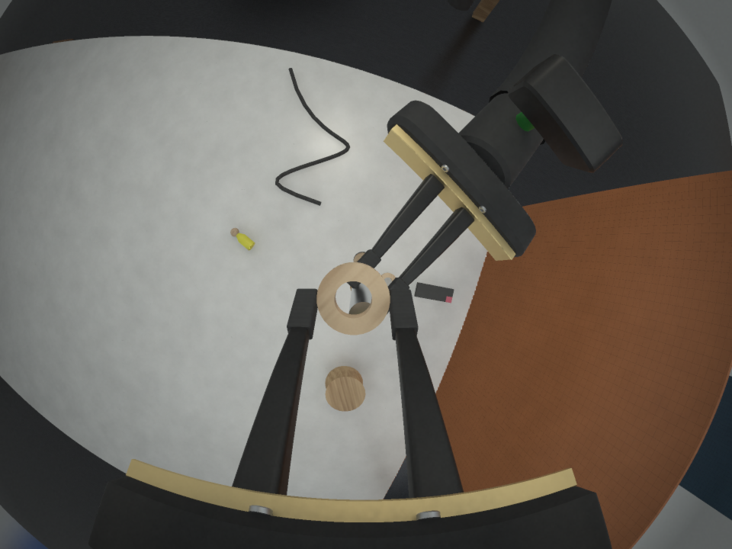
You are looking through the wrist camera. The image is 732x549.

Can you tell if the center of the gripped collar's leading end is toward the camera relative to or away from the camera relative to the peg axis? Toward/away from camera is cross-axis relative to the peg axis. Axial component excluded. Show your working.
Leading end at (353, 297), peg at (363, 316)
Gap along the axis ≈ 12.2 mm
Pushed straight on, it lands at (354, 289)
Its miss has a component of 26.4 px toward the camera
Scale that way ≈ 2.06 px/mm
Offset = 26.4 / 2.06 = 12.8 mm
=> toward
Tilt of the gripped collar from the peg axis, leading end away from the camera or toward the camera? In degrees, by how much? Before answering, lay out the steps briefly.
Leading end at (353, 297)
10 mm back along its center line: (353, 301)
If it were straight, that would be at (352, 304)
The difference has a component of 2.5 px toward the camera
At about 2.47 px/mm, that's 2.5 / 2.47 = 1.0 mm
Its tail end leans asin(1.0 / 10) = 6° that way, so its leading end points away from the camera
=> 6° away
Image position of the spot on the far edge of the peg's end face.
(362, 329)
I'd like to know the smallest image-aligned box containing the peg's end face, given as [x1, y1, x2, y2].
[348, 302, 378, 329]
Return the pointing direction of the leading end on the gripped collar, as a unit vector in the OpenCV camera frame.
[0.00, -0.10, 0.99]
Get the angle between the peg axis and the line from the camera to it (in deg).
20
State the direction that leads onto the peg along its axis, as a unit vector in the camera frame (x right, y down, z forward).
[0.00, -0.20, 0.98]
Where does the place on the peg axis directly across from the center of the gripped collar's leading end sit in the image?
(363, 325)
